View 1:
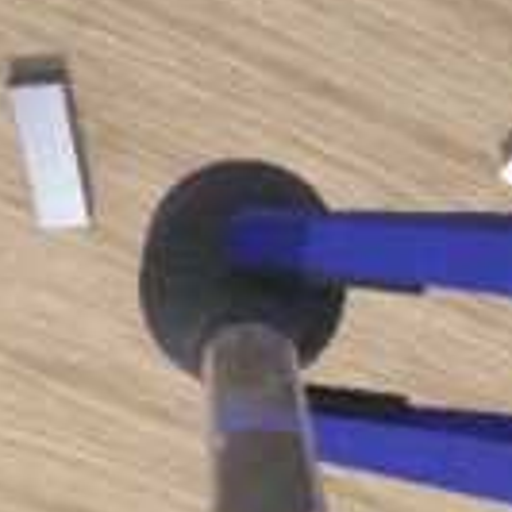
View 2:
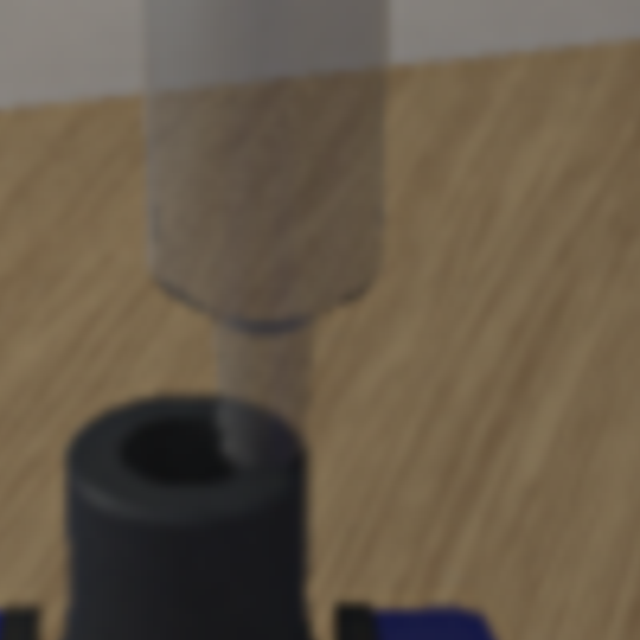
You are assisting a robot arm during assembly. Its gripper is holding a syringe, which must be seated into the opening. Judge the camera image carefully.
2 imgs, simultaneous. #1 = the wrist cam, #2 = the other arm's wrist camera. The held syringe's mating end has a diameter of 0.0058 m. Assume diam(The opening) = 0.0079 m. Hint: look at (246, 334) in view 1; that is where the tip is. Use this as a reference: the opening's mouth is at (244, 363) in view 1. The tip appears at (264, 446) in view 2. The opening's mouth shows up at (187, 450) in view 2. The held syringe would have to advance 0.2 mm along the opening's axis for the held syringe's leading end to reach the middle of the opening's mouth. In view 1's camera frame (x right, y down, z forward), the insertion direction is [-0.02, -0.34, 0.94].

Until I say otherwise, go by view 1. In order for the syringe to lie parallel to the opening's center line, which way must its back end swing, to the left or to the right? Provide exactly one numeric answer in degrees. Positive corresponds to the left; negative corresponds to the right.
2
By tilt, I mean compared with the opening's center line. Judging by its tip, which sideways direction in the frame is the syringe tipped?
Left
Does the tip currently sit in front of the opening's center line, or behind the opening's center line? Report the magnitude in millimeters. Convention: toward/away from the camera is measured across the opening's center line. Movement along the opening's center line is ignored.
4.4 mm in front
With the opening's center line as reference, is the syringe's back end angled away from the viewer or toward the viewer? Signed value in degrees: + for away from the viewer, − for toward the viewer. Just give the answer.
1
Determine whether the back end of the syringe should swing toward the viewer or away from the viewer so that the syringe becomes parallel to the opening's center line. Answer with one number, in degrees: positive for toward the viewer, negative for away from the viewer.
1
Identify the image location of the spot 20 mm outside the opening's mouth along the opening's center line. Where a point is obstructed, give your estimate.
(245, 421)
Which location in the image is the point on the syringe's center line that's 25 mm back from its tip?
(255, 408)
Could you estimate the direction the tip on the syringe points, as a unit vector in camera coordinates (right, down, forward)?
[-0.05, -0.35, 0.94]
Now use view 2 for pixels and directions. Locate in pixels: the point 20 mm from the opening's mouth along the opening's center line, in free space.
(186, 126)
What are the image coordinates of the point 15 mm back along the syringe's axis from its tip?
(265, 211)
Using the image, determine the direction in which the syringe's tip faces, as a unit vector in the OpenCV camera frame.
[0.01, 0.89, 0.45]
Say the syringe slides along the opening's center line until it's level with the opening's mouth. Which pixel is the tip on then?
(264, 449)
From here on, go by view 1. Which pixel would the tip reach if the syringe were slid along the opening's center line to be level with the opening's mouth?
(246, 333)
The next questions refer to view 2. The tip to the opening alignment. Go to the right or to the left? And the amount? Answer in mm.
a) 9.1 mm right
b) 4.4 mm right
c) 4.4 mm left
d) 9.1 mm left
c
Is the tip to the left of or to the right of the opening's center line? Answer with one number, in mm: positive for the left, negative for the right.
-4.4
